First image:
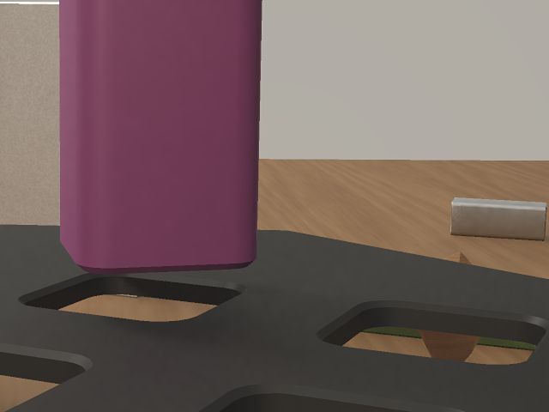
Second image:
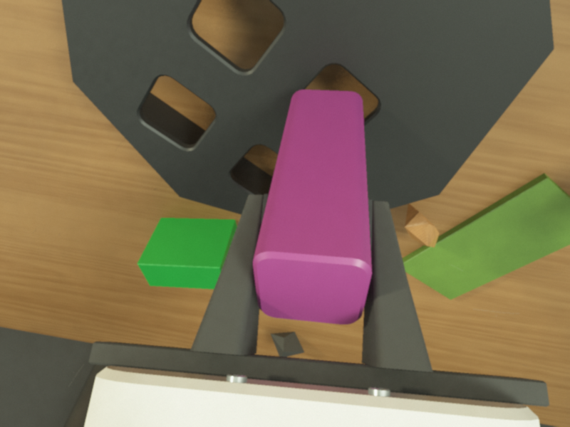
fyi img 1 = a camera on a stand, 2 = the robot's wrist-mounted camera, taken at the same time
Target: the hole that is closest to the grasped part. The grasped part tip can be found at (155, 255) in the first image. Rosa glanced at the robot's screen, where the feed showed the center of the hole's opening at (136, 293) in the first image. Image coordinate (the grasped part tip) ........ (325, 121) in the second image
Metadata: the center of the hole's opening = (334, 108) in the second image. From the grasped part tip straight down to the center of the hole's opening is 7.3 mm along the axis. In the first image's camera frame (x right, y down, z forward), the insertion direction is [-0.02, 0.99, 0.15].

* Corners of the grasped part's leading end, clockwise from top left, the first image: (64, 243), (213, 238), (255, 268), (86, 275)
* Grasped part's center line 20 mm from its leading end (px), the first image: (156, 138)
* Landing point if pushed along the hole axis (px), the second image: (326, 113)
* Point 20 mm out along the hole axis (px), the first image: (136, 179)
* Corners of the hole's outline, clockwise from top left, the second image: (332, 59), (384, 105), (335, 149), (286, 110)
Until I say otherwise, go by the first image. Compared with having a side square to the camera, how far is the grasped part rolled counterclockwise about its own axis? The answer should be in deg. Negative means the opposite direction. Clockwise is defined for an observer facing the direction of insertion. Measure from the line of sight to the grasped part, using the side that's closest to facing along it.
12
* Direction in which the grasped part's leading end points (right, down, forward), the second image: [0.12, -0.69, 0.72]
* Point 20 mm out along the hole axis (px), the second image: (332, 131)
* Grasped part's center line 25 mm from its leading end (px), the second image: (322, 154)
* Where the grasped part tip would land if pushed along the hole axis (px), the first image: (155, 297)
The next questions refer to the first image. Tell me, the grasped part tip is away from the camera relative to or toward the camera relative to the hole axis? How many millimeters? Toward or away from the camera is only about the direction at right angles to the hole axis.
3 mm toward
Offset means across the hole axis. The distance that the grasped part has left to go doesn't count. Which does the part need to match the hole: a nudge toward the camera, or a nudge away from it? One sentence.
It needs a nudge away from the camera.
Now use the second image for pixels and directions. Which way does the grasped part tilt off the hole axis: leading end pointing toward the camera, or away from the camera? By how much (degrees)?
0°
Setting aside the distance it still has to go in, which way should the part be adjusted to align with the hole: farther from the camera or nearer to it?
Nearer
